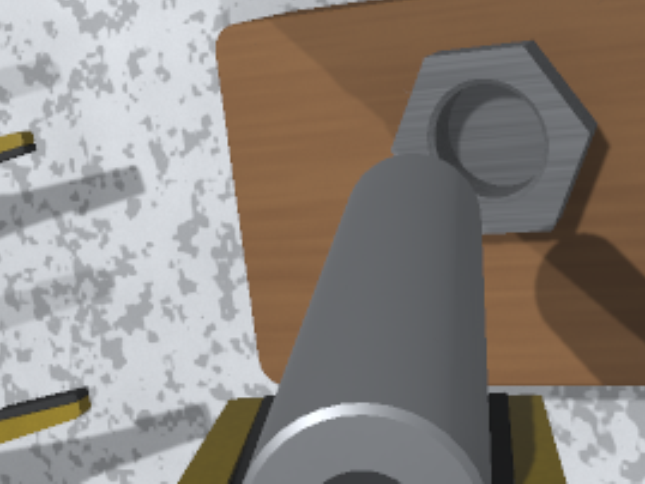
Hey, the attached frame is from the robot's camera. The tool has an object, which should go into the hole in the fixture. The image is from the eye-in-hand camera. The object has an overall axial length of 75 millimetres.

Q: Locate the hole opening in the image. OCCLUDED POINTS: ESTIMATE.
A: (486, 142)

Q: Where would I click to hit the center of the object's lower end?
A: (413, 220)

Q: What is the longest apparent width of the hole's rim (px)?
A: 117 px

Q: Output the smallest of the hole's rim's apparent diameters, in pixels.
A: 107 px

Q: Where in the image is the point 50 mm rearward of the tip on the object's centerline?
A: (387, 381)

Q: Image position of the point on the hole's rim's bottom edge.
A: (486, 199)

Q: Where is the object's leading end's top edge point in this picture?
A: (413, 153)

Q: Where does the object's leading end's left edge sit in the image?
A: (345, 220)

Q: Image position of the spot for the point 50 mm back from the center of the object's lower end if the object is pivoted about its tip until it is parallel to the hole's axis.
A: (255, 358)

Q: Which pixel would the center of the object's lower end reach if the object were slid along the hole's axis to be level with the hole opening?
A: (494, 150)

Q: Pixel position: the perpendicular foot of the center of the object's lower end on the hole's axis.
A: (404, 210)

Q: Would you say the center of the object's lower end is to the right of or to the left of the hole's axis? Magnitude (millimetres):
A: Right, 1.6 mm

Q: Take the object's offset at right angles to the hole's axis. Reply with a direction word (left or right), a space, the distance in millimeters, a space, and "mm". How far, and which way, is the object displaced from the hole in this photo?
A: right 1.6 mm

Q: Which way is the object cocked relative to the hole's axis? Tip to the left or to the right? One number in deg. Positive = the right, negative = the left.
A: -17

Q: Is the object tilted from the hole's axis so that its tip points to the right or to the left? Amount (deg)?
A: Left, 17 degrees

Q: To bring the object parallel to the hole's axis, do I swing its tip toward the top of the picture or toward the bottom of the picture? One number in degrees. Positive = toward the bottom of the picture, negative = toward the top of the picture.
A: 1

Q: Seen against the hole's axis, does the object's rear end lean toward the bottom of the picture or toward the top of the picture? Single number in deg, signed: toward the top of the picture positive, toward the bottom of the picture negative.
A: -1

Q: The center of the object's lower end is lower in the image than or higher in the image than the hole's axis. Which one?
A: Lower
